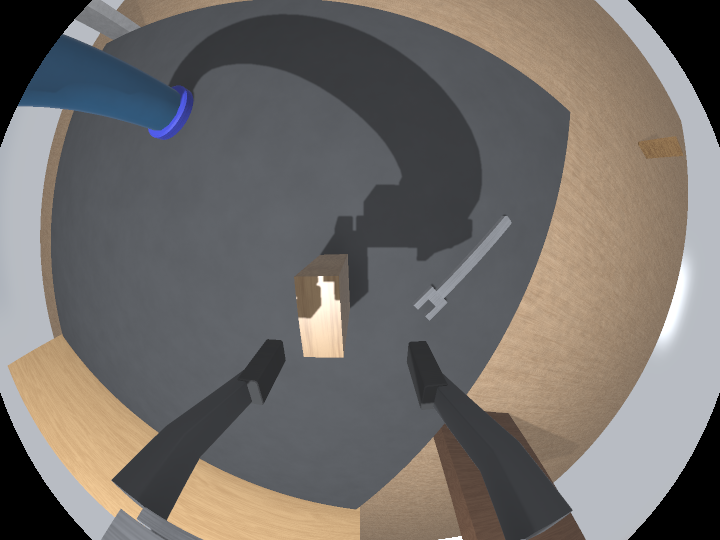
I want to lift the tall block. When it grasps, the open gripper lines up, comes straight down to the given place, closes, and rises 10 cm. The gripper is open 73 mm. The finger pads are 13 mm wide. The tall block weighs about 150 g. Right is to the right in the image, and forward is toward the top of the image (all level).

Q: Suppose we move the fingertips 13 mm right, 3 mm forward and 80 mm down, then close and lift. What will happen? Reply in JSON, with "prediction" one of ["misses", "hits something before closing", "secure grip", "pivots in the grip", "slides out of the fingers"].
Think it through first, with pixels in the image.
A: Open fingertips: [324, 302] and [405, 301]
Their height above the table: 76 mm
Way in: a finger hits the tall block at [303, 309].
Answer: {"prediction": "hits something before closing"}
